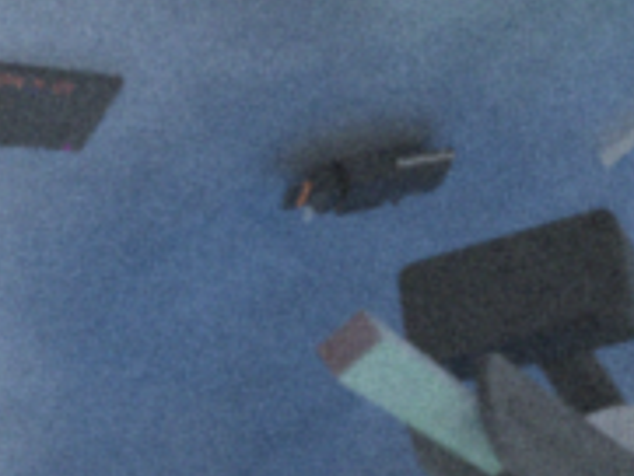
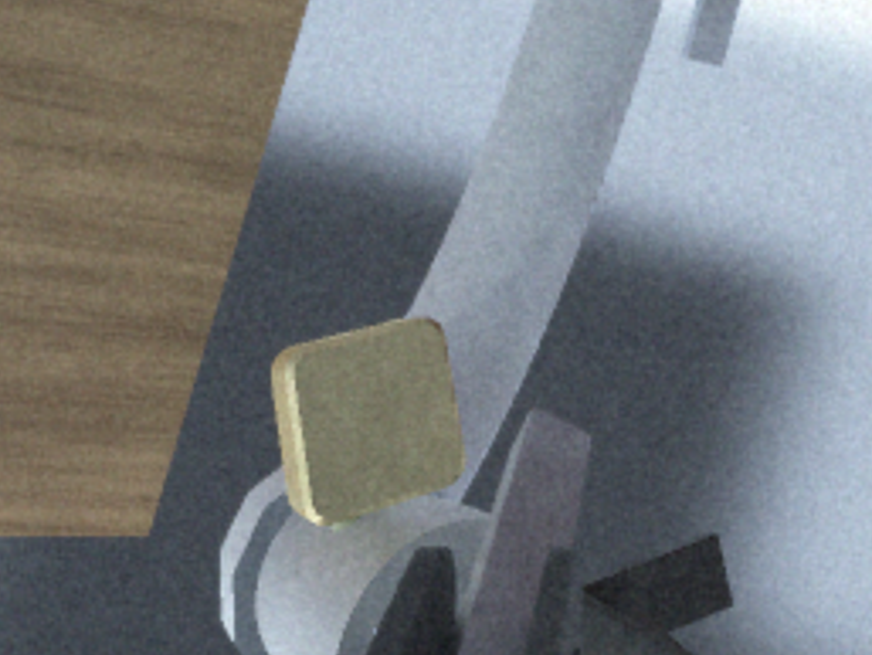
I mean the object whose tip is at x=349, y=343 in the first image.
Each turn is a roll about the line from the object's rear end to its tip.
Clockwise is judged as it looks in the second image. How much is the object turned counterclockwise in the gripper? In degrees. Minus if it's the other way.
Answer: -28
